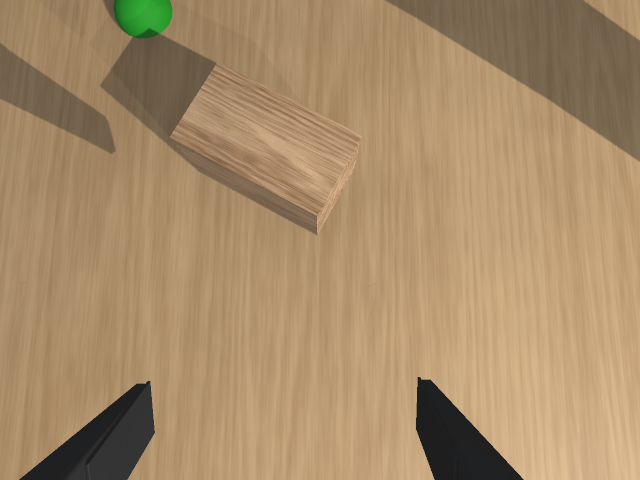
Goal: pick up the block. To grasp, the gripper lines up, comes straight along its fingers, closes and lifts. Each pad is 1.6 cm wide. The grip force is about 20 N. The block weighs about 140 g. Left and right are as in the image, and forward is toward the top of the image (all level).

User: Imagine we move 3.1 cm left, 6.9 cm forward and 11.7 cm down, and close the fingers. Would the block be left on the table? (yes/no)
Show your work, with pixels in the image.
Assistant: Open fingertips: (182, 238) and (313, 236)
Their height above the table: 2.0 cm
Way in: a finger hits the block at (317, 225).
Answer: yes
